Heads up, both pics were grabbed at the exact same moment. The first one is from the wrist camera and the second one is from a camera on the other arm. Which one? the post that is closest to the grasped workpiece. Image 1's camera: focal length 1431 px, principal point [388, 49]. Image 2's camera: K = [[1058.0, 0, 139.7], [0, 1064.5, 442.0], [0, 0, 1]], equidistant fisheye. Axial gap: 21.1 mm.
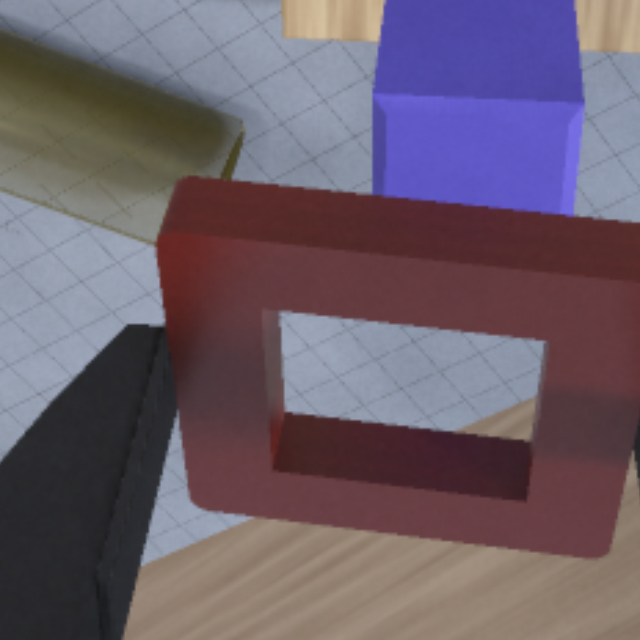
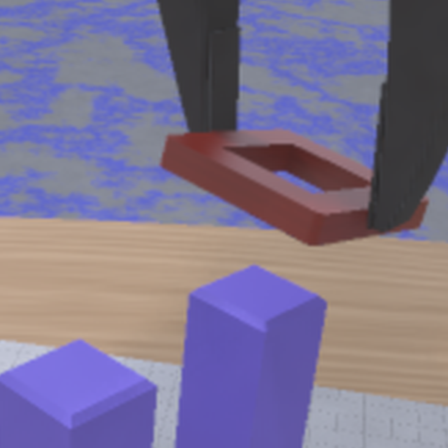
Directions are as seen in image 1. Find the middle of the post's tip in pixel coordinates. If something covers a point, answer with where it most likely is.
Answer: [473, 191]

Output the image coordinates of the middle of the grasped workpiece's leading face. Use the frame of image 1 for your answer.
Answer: [410, 349]

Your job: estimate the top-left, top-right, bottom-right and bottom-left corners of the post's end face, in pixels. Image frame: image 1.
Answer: [386, 115], [569, 123], [555, 263], [384, 255]

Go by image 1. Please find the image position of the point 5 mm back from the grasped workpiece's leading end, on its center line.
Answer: [402, 402]

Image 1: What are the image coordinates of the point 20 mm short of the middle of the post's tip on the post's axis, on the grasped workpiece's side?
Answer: [470, 344]

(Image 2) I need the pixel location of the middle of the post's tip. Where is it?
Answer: [259, 291]

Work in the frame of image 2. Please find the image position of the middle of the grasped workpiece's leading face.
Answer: [292, 196]

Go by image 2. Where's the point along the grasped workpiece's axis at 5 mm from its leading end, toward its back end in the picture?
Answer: [300, 170]

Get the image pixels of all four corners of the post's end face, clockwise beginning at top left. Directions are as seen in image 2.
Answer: [199, 287], [254, 264], [318, 295], [265, 321]

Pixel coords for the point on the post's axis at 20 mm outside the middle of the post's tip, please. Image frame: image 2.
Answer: [272, 193]

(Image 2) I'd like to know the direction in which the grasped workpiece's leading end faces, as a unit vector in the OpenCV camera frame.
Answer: [-0.21, 0.83, 0.52]

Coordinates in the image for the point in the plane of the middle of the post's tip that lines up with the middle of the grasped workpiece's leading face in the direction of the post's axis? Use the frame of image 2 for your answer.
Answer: [278, 301]

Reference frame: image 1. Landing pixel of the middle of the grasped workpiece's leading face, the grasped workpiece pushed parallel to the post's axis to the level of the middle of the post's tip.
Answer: [421, 187]

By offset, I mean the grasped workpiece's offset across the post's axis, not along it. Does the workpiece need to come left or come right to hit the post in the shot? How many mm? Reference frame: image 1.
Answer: Right, 4.7 mm

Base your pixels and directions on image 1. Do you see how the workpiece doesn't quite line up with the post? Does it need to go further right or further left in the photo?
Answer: It needs to go further right.

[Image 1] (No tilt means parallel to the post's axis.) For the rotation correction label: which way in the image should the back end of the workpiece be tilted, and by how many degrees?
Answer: Right, 3.7°

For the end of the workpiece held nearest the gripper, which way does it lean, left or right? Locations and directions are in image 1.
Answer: left

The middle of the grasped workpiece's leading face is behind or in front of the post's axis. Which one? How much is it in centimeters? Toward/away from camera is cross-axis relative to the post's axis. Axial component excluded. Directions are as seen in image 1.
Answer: in front, 0.01 cm

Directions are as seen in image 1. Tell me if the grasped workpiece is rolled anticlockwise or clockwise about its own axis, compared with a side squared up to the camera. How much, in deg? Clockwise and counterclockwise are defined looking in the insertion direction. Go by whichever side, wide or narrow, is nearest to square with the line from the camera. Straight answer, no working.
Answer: anticlockwise, 3.7°

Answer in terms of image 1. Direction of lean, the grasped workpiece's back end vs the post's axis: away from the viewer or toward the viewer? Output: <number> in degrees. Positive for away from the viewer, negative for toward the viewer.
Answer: +8.7

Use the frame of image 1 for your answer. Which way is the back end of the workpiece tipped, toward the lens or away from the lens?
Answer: Away from the lens
